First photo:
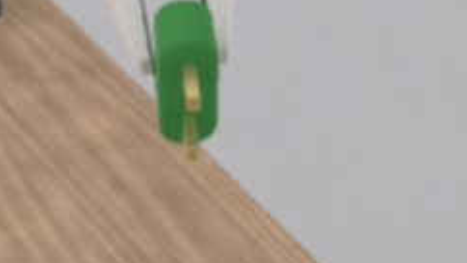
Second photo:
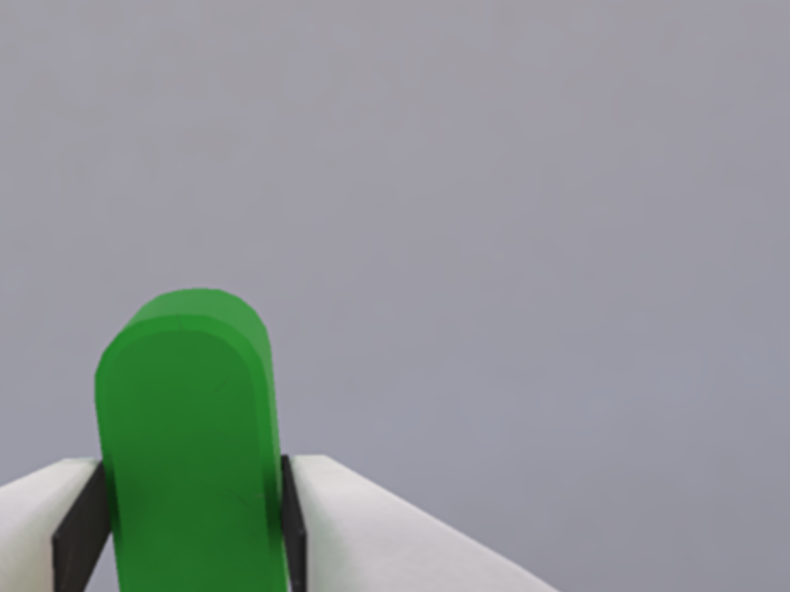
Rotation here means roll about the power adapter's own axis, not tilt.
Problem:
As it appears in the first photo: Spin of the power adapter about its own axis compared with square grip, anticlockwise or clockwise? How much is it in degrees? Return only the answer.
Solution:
clockwise, 5°
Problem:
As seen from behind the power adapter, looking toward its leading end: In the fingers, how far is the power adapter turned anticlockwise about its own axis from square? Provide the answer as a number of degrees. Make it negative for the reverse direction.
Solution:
5
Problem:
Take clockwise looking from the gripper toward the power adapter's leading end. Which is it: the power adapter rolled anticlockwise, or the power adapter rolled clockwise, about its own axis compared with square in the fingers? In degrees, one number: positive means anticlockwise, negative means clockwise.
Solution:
5
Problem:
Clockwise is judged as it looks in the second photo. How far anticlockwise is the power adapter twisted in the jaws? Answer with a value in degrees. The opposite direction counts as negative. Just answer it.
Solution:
5
